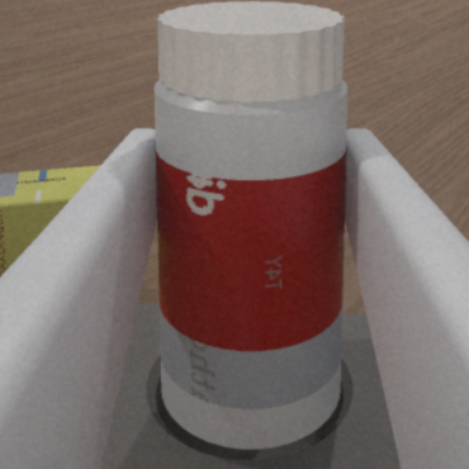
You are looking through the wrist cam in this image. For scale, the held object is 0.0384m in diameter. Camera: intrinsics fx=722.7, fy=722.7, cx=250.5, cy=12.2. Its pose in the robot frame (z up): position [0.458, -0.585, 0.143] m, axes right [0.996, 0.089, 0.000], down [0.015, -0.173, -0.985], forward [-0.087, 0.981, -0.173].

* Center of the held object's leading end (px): x=250, y=389
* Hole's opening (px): x=249, y=380
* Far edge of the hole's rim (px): x=249, y=324
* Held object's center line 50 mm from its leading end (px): x=250, y=170
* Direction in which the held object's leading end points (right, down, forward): [0.00, 0.98, 0.17]
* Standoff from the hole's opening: 2.4 mm
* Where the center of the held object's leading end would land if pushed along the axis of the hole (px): x=250, y=398
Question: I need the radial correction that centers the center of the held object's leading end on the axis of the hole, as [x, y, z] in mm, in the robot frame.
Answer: [-0.8, 6.0, 0.0]
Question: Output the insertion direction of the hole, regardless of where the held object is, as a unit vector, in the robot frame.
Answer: [0.00, 0.00, -1.00]
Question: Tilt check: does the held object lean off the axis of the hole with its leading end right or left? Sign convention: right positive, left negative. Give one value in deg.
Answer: 0
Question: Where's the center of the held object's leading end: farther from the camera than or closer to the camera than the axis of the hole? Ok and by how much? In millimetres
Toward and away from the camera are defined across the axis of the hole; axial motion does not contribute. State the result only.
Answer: Closer, 6.0 mm
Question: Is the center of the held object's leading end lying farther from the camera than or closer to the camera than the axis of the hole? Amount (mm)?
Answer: Closer, 6.0 mm
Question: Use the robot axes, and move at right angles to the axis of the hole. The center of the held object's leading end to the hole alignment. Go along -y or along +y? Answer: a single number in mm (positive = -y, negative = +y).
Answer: -6.0
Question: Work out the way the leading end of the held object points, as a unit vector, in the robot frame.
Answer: [0.00, 0.00, -1.00]
